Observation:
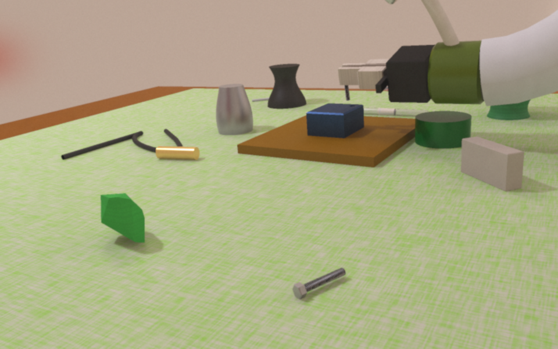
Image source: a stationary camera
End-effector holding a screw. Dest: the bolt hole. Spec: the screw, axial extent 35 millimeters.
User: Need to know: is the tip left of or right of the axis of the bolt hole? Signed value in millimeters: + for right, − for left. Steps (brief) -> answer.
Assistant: Tip at (348, 99), bolt hole at (352, 105)
Gap along the axis ≈ 6.7 mm
Pushed straight in, it lands at (348, 105)
Its miss has a component of 3.9 px left
Scale that way ≈ 0.86 px/mm
Offset = 3.9 / 0.86 = 4.5 mm
=> -4.5
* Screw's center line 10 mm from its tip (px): (347, 91)
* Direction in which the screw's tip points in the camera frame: [0.17, 0.87, 0.46]
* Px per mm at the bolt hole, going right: 0.9
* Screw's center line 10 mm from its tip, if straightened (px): (347, 91)
